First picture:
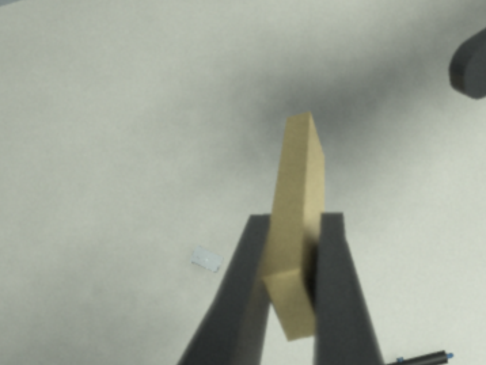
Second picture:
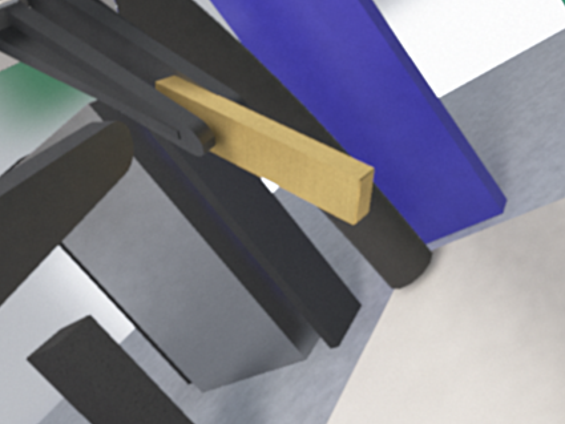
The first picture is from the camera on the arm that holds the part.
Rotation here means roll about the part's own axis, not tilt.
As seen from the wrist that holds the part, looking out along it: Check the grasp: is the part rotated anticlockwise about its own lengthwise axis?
yes

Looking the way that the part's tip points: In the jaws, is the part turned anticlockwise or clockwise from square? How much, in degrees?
14° anticlockwise

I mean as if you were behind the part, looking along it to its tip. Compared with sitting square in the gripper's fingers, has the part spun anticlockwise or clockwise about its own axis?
anticlockwise
